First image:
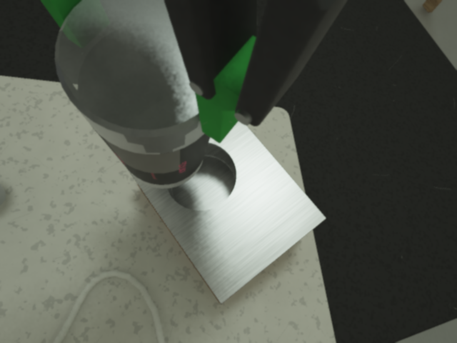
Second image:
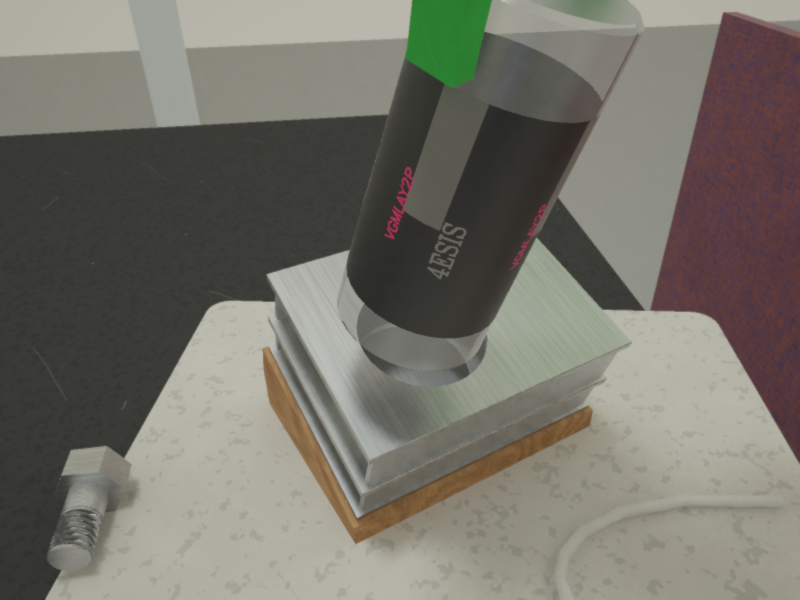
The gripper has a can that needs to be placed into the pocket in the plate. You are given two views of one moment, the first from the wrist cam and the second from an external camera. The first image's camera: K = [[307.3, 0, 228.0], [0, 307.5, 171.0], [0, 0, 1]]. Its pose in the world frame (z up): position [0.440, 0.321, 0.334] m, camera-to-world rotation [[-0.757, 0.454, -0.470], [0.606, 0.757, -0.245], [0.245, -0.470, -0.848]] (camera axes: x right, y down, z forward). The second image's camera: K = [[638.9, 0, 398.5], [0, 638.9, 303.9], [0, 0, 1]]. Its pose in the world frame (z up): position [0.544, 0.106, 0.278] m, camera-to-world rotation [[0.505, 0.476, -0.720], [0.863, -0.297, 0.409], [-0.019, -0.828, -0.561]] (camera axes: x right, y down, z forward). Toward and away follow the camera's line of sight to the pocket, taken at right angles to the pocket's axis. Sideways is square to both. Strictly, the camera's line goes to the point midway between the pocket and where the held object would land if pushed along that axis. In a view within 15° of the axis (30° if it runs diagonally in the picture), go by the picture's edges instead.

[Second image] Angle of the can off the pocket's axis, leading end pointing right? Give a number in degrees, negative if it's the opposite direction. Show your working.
Leading end at (409, 316)
50 mm back along its center line: (447, 220)
If it were straight, that would be at (430, 229)
The difference has a component of 14.4 px right
At about 2.75 px/mm, that's 14.4 / 2.75 = 5.2 mm
Its rear end leans asin(5.2 / 50) = 6° that way, so its leading end points left
Answer: -6
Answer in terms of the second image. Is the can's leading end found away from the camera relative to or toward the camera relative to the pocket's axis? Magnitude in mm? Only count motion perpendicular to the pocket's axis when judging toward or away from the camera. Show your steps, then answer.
The second image: leading end at (409, 316), pocket at (422, 330)
The first image: leading end at (164, 149), pocket at (200, 174)
Let g be the gap along the axis, d the offset away from the second image's camera, and s the offset to the right in the second image
s ≈ -7.1 mm
In the second image it looks 4.3 mm out along the axis: 0.63 g + 0.78 d + 0.01 s = 4.3
In the first image it looks -21.9 mm across the axis (right is positive): 0.93 d - 0.36 s = -21.9
Solving: g = 39.5 mm, d = -26.3 mm
Answer: Toward, 26.3 mm
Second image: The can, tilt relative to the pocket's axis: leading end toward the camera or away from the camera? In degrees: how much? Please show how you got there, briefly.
Leading end at (409, 316)
50 mm back along its center line: (447, 220)
If it were straight, that would be at (430, 229)
The difference has a component of 14.7 px away from the camera
At about 1.83 px/mm, that's 14.7 / 1.83 = 8.0 mm
Its rear end leans asin(8.0 / 50) = 9° that way, so its leading end points toward the camera
Answer: Toward, 9°
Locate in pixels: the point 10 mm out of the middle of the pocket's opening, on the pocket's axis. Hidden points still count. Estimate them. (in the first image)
(199, 171)
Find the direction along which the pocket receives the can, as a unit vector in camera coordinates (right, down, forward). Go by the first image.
[0.00, 0.31, 0.95]
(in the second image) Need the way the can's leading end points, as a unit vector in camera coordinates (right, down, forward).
[-0.27, 0.72, 0.64]
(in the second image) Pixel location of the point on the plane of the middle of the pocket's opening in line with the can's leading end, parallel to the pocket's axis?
(397, 369)
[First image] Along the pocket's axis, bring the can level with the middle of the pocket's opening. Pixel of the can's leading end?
(173, 165)
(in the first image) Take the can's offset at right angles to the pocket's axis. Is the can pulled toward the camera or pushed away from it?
pushed
